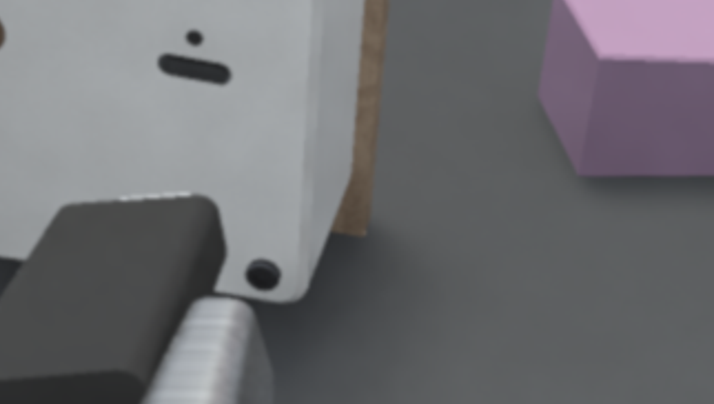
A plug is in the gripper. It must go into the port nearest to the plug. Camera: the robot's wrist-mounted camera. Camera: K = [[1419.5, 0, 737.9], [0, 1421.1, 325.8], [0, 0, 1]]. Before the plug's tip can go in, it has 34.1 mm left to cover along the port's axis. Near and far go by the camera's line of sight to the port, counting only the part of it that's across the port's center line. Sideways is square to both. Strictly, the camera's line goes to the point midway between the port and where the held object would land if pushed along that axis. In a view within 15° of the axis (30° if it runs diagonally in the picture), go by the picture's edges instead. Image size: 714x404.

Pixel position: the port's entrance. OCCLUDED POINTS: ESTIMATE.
(194, 69)

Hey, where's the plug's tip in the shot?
(158, 205)

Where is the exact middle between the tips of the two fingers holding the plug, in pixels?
(106, 337)

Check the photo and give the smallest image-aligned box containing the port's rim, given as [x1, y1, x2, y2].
[157, 53, 231, 85]

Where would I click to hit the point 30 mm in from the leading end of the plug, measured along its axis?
(86, 347)

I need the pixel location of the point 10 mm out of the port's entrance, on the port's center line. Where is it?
(170, 107)

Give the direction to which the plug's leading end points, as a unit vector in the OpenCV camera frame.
[-0.16, -0.47, 0.87]

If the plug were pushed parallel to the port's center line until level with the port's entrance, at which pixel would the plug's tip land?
(244, 59)

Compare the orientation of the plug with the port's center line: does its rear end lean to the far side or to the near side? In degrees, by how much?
near side, 11°

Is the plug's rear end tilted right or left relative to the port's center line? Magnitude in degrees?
right, 1°

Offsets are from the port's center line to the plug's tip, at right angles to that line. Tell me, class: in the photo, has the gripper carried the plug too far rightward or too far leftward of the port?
It has carried it too far rightward.

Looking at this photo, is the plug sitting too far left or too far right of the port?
It's sitting too far right.

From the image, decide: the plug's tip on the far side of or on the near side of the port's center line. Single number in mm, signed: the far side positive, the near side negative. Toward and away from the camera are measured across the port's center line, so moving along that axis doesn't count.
-4.9

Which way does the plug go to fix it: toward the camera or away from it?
Away from the camera, 4.9 mm.

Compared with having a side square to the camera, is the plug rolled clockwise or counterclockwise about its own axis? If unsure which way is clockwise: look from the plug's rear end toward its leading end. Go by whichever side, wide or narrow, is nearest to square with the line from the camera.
counterclockwise

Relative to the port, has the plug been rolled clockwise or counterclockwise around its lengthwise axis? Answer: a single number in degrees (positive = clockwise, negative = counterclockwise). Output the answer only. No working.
-13

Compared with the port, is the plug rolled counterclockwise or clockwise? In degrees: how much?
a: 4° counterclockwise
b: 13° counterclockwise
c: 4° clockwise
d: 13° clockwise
b
